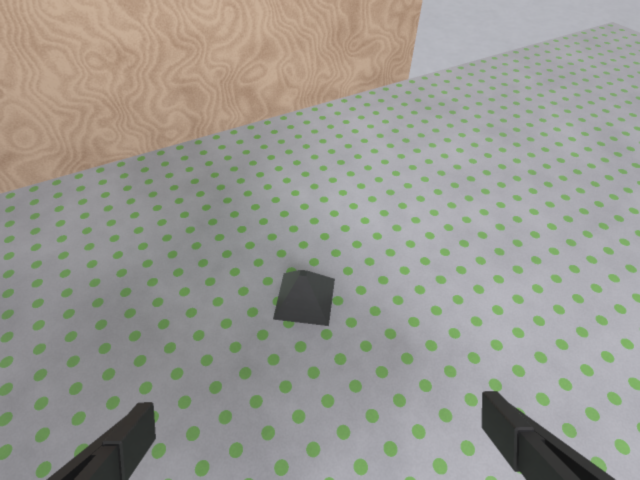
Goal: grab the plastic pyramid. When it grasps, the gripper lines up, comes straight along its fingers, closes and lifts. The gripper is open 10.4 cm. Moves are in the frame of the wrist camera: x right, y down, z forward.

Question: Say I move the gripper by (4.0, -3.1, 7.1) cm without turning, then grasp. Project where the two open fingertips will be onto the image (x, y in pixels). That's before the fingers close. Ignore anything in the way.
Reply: (295, 291) and (499, 286)

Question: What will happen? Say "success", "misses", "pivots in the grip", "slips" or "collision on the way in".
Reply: collision on the way in
